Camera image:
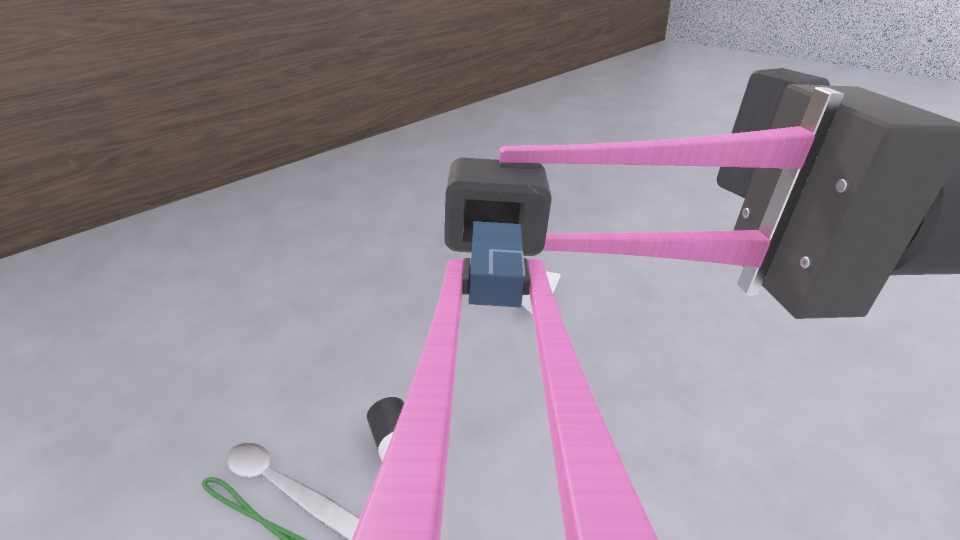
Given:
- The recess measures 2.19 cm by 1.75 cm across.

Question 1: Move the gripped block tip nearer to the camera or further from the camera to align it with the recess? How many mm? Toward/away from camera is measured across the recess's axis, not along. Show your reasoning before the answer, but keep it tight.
Tip at [495, 236], recess at [493, 222]
Gap along the axis ≈ 13.3 mm
Pushed straight in, it lands at [495, 218]
Its miss has a component of 3.8 px nearer to the camera
Scale that way ≈ 2.44 px/mm
Offset = 3.8 / 2.44 = 1.6 mm
=> further, 1.6 mm
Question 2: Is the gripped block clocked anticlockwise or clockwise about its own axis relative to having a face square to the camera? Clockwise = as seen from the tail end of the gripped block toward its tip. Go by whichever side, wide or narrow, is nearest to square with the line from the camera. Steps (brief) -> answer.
Across its tip, its midline runs from [474, 235] to [517, 238]
Square to the camera, that would run from [474, 237] to [517, 236]
So it's rolled about 5° clockwise
=> clockwise
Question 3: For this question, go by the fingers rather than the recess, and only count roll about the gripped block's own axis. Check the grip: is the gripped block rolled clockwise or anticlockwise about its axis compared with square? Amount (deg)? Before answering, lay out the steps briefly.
Across its tip, its midline runs from [474, 235] to [517, 238]
Square in the fingers, that would run from [474, 236] to [517, 236]
So it's rolled about 4° clockwise
=> clockwise, 4°
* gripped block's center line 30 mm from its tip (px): [496, 286]
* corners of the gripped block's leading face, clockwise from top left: [474, 221], [519, 224], [516, 251], [473, 248]
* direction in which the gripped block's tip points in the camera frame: [0.02, -0.54, 0.84]
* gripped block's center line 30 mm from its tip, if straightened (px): [496, 286]
